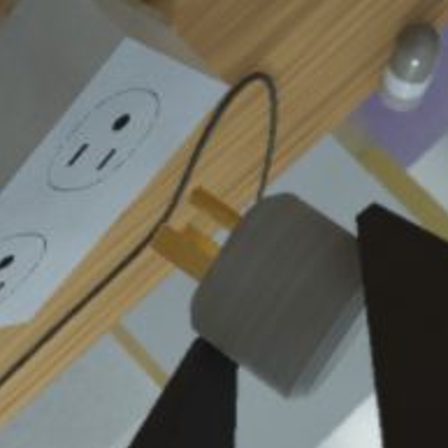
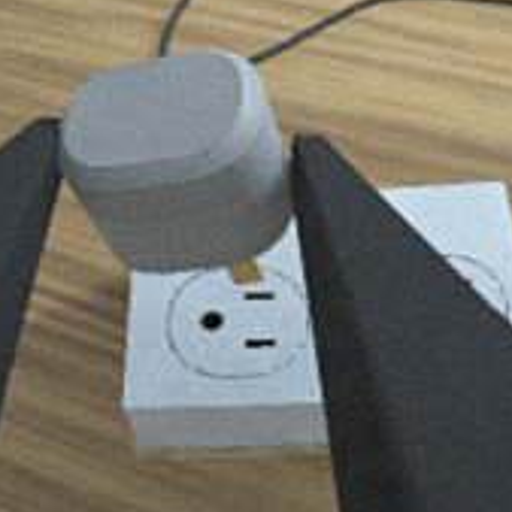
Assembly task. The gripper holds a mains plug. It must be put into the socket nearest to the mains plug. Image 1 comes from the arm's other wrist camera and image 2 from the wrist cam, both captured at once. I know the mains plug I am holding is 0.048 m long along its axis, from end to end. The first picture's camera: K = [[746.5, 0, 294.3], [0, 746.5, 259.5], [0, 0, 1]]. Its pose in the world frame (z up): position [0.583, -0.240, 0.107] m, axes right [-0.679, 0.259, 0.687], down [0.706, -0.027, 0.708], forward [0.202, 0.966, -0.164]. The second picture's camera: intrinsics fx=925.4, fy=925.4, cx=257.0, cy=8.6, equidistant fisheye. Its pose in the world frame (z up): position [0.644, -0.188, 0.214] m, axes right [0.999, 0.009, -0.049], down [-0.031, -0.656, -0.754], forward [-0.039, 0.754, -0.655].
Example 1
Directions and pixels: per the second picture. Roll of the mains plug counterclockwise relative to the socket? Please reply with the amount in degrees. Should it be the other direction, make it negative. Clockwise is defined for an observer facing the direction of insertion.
-0.4
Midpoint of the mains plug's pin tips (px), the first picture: (180, 215)
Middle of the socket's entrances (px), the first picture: (105, 141)
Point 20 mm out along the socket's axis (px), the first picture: (161, 200)
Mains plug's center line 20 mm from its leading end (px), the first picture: (248, 264)
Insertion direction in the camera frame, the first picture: [-0.69, -0.71, 0.16]
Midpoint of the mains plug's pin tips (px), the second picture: (225, 258)
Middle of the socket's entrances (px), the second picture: (237, 320)
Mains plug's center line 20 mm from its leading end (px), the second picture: (198, 203)
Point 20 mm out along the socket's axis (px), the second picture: (231, 273)
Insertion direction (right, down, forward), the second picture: [0.05, 0.75, 0.66]
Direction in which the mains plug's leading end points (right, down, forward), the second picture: [0.24, 0.73, 0.64]
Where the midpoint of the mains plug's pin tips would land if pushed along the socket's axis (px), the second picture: (234, 319)
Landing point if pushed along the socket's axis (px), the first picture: (108, 139)
